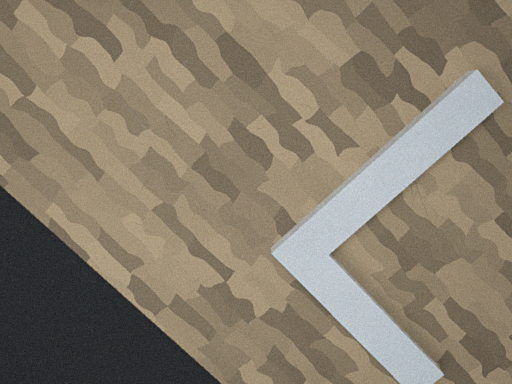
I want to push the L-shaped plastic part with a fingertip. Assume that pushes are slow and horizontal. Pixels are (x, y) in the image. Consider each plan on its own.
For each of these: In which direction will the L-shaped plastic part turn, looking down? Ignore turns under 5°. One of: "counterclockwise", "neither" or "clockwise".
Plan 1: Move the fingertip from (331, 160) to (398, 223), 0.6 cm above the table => clockwise
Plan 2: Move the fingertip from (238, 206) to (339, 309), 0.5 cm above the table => counterclockwise
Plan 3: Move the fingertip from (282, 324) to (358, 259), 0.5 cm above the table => neither
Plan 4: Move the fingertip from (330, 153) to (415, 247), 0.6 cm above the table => clockwise
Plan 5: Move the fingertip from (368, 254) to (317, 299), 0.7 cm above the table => neither
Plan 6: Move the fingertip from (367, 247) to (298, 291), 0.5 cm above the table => neither
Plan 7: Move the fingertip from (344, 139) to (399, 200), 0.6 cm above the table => clockwise
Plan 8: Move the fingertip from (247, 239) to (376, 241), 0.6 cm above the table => counterclockwise
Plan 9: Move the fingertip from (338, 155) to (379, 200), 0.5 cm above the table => clockwise
